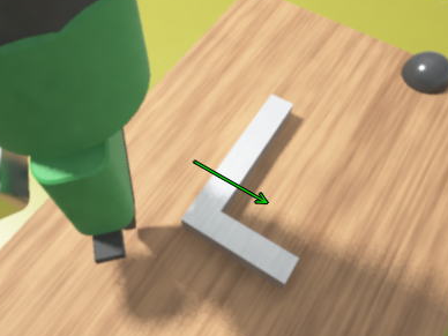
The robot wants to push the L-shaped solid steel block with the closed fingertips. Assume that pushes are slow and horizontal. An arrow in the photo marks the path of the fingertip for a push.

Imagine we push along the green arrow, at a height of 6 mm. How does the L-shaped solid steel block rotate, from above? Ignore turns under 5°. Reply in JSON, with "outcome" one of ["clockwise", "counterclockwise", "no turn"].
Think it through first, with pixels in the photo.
The push goes from (194, 161) to (266, 202).
In the photo, it goes mostly right.
The center of mass is at (243, 188).
The push's line passes through the center of mass.
Pushing right, through the center of mass, slides it with almost no turn.
Answer: {"outcome": "no turn"}
